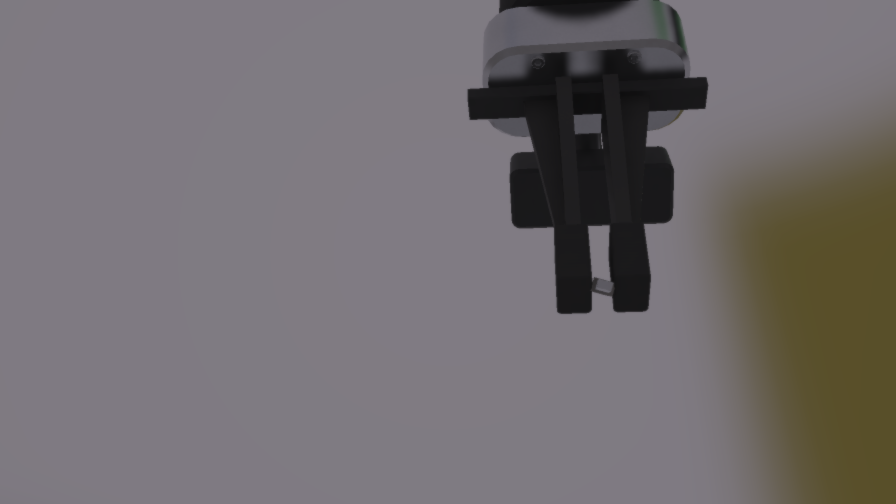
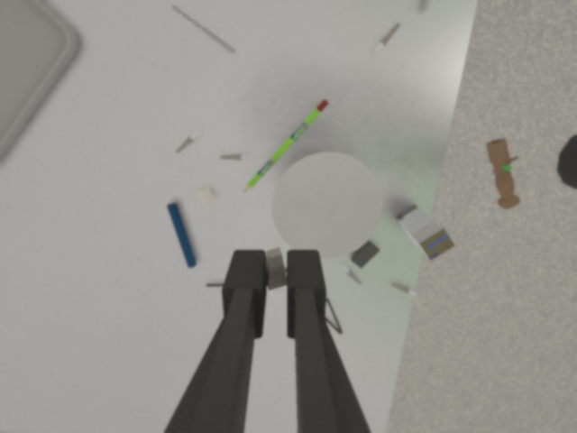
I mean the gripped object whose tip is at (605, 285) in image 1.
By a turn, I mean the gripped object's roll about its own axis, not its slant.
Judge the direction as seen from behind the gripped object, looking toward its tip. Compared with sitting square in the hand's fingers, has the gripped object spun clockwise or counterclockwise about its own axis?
counterclockwise

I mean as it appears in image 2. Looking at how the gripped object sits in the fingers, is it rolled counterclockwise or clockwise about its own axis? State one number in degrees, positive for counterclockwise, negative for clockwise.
18

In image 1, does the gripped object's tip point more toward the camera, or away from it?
toward

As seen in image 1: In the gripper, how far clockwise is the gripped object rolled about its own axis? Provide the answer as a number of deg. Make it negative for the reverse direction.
18
